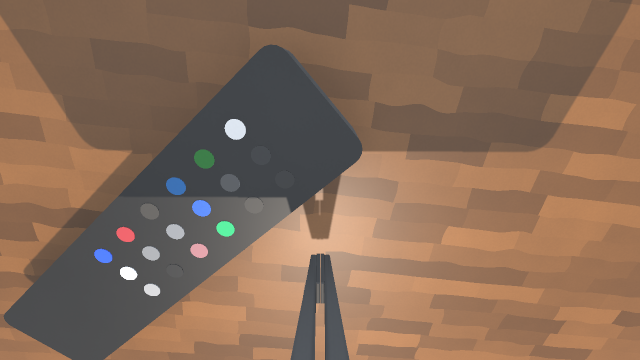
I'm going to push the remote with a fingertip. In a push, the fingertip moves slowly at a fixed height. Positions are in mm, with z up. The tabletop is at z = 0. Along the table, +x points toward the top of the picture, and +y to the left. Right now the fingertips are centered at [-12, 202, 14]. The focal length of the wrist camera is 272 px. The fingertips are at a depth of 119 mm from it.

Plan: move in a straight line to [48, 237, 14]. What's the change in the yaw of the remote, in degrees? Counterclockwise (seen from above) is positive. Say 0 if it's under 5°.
25
